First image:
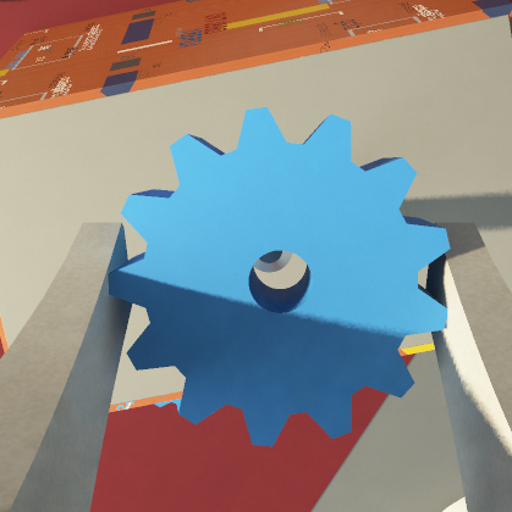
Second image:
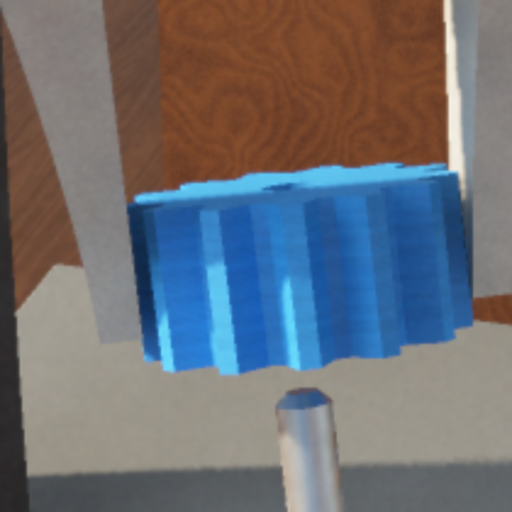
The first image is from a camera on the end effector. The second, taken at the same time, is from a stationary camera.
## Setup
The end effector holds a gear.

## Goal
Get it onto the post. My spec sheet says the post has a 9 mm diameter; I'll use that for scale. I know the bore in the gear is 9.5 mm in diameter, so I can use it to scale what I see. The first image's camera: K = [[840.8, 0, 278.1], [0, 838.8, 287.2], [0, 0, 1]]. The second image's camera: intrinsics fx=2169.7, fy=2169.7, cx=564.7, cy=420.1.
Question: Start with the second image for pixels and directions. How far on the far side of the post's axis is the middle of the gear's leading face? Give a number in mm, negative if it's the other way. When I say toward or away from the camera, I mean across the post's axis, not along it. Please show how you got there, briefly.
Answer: Leading end at (310, 338), post at (302, 390)
Gap along the axis ≈ 8.3 mm
Pushed straight on, it lands at (316, 390)
Its miss has a component of 1.5 px closer to the camera
Scale that way ≈ 1.25 px/mm
Offset = 1.5 / 1.25 = 1.2 mm
Answer: -1.2
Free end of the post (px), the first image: (269, 249)
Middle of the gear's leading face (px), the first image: (280, 262)
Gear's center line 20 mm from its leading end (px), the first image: (280, 278)
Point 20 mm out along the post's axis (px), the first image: (267, 262)
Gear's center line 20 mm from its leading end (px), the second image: (295, 211)
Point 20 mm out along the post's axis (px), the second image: (287, 265)
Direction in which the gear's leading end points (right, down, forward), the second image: [0.09, 0.97, 0.22]
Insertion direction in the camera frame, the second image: [0.09, 0.97, 0.22]
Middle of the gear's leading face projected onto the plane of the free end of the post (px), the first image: (280, 257)
